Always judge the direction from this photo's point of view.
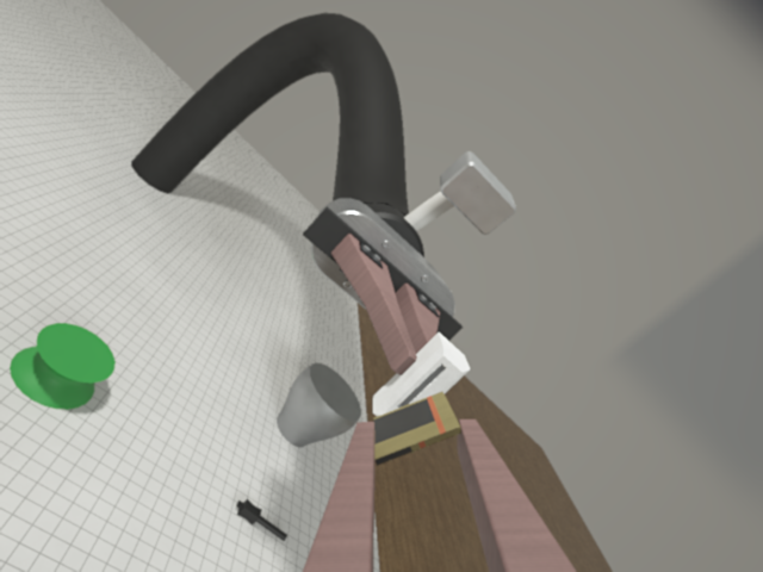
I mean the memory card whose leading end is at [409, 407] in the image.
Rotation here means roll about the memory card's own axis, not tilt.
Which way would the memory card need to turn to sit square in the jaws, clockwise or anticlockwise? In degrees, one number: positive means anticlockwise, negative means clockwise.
-20
